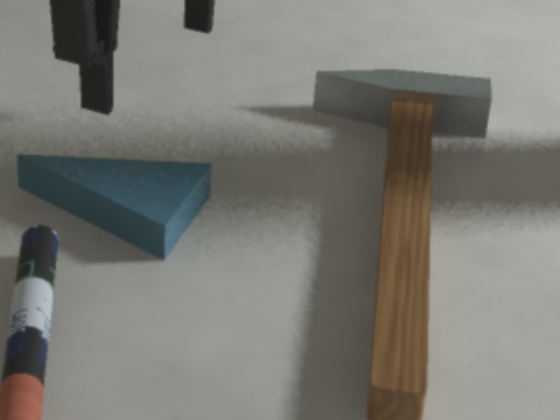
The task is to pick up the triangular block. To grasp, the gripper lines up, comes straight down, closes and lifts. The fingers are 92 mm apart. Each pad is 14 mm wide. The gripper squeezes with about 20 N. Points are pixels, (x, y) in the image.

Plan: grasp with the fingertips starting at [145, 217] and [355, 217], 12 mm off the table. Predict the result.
A finger hits the triangular block on the way in.
